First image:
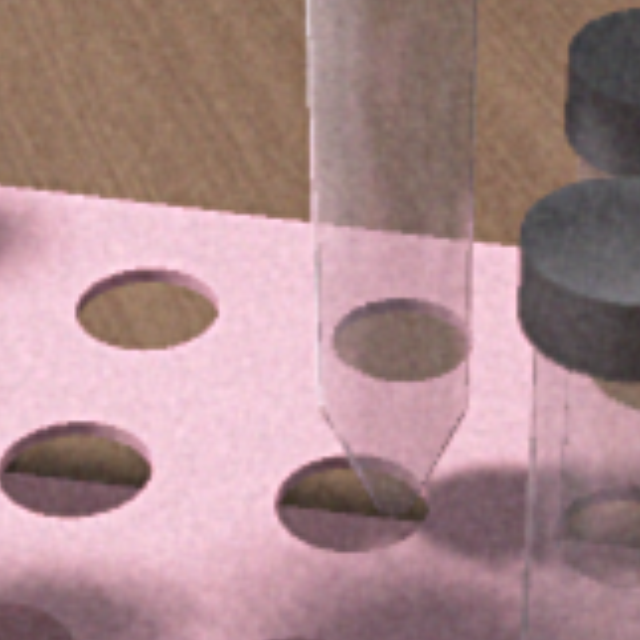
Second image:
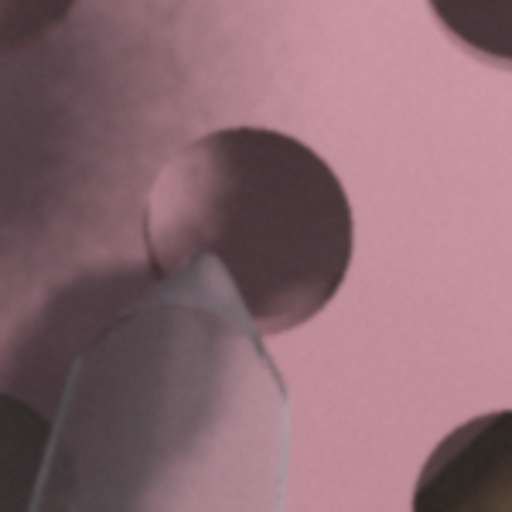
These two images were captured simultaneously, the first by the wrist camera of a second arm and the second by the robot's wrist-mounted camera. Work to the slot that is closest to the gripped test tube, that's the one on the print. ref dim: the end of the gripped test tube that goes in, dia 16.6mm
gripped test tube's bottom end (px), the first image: (393, 502)
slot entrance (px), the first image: (352, 502)
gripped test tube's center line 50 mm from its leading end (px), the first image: (393, 121)
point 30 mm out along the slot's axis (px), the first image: (349, 285)
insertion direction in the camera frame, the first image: [-0.08, 0.75, 0.66]
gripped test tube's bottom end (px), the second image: (202, 278)
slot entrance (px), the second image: (248, 232)
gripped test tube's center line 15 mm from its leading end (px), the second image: (175, 419)
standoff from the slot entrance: 1 mm
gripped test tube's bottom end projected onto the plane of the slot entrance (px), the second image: (204, 269)
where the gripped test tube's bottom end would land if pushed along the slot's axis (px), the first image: (393, 509)
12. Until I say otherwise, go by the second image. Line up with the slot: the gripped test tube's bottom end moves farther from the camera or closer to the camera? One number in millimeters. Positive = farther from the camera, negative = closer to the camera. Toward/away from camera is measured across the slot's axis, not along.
-4
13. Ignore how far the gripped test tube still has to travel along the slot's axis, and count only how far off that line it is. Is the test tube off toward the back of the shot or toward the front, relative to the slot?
Toward the back
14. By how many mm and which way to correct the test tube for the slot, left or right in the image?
3 mm right
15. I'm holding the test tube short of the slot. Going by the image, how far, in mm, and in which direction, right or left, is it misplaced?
3 mm, left
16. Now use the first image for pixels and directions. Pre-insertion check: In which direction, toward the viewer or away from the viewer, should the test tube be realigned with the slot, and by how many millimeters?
Away from the viewer, 1 mm
